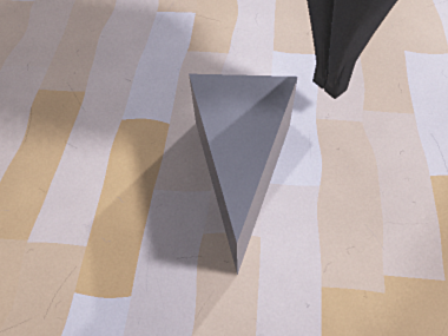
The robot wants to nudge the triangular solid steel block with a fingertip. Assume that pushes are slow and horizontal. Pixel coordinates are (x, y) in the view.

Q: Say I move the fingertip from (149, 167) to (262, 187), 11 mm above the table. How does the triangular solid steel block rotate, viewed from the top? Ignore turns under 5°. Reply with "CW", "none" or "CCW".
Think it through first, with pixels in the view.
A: In the view, it goes mostly right.
The center of mass is at (241, 146). Projected to the push's height, it's at (241, 154).
The push's line passes below the center of mass.
Pushing right, below the center of mass, turns it counterclockwise.
Answer: CCW
